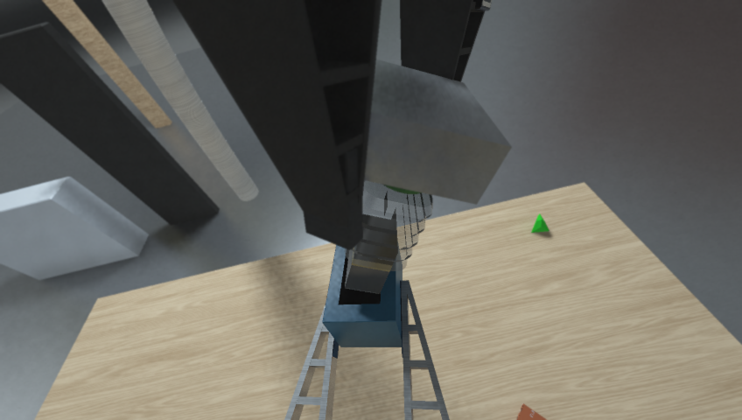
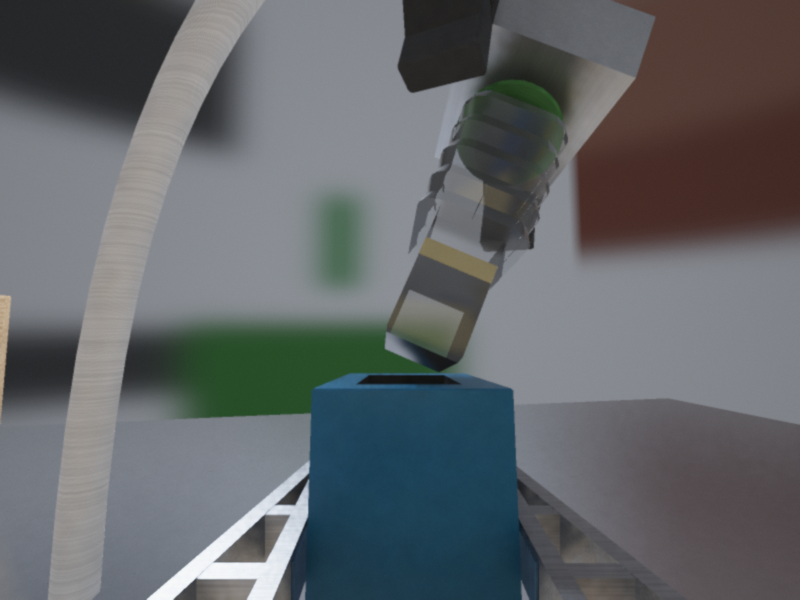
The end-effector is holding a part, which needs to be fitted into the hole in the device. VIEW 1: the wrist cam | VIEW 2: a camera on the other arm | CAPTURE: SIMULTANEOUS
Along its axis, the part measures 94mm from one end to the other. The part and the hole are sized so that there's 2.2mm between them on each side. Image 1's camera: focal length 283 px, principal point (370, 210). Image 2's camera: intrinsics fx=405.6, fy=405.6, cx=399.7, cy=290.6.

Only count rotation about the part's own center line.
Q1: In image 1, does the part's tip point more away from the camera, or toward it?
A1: away
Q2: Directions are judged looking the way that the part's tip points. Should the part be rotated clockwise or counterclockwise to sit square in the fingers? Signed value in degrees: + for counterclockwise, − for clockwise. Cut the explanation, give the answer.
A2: -29
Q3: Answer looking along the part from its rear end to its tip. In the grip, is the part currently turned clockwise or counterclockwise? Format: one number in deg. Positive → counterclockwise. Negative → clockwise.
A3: 29
